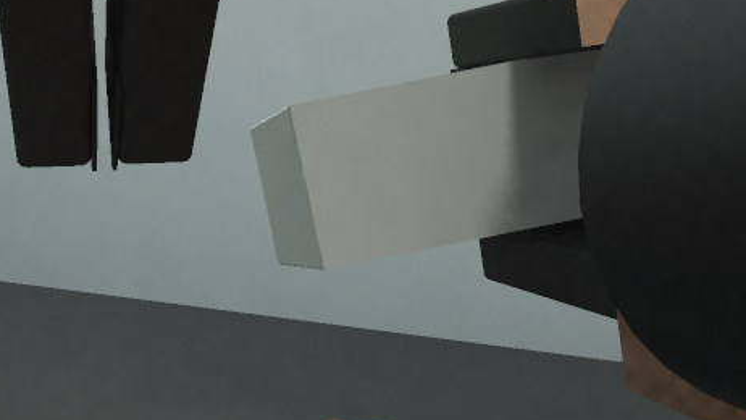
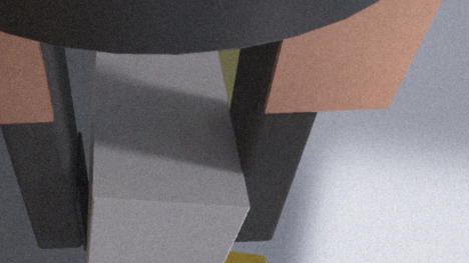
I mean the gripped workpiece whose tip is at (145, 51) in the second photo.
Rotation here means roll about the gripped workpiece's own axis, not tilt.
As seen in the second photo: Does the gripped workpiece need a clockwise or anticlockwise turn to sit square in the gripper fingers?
Anticlockwise

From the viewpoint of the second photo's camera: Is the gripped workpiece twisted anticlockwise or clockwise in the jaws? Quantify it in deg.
8° clockwise

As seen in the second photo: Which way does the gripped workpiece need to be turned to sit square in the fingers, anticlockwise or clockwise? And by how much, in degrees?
8° anticlockwise
